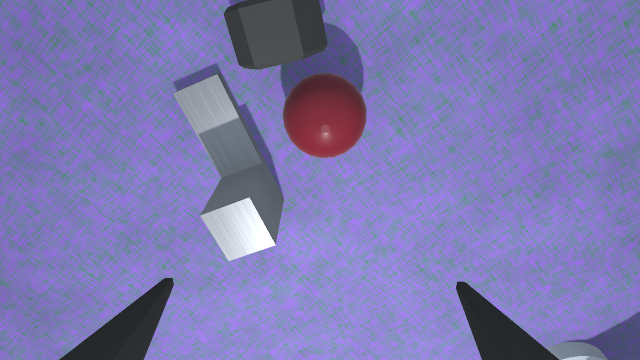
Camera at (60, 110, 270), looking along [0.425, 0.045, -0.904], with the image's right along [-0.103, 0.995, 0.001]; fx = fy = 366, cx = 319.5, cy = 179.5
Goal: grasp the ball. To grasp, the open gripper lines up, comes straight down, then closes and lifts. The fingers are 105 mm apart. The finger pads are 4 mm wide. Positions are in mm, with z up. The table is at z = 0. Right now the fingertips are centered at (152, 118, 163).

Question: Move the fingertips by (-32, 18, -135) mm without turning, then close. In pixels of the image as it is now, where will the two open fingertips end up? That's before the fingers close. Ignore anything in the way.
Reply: (270, 109) and (427, 112)

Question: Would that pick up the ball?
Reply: Yes
